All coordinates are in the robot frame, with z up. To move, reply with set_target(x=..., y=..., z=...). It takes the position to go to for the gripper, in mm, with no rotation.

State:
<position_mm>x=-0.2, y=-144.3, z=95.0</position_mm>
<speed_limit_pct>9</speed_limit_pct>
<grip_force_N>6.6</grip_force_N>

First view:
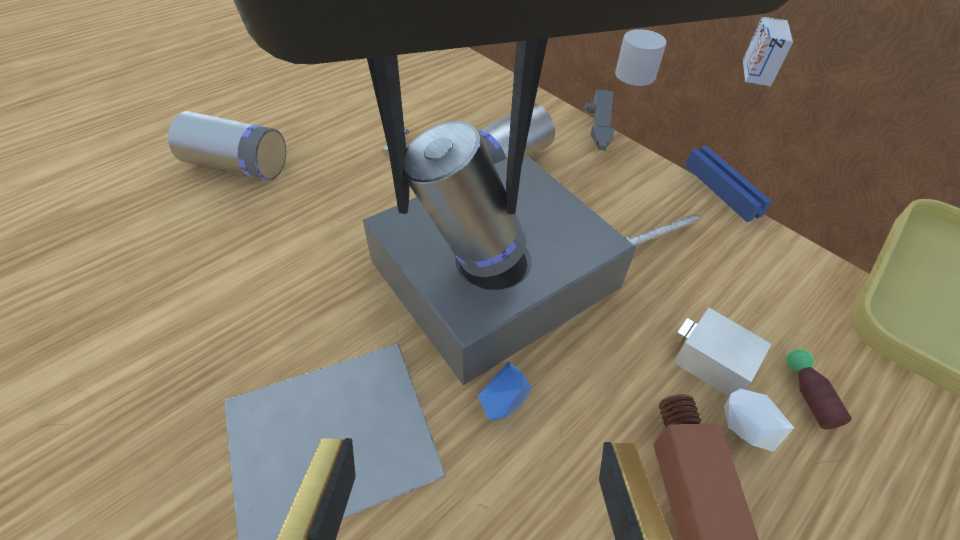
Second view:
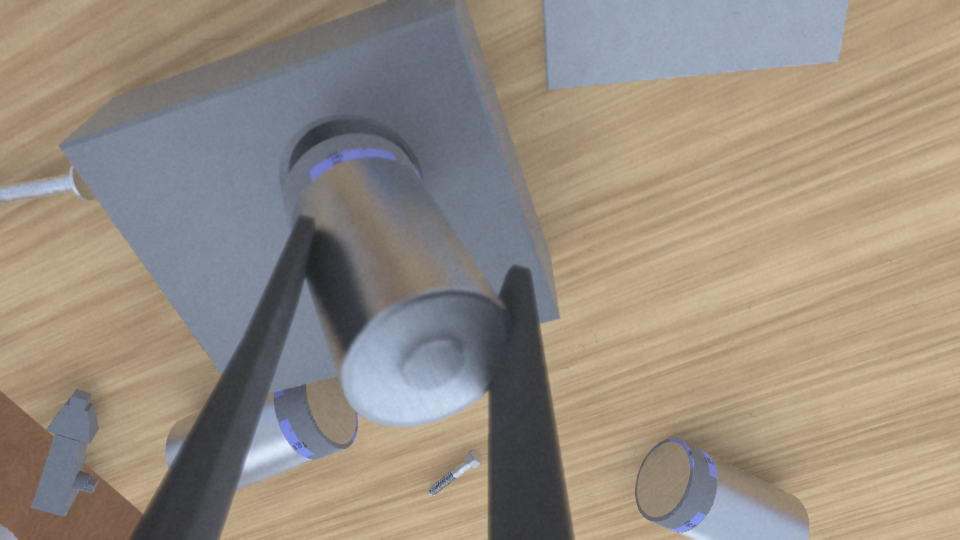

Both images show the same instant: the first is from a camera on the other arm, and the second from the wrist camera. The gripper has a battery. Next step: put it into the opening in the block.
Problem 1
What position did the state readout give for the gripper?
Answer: x=-0.2, y=-144.3, z=95.0
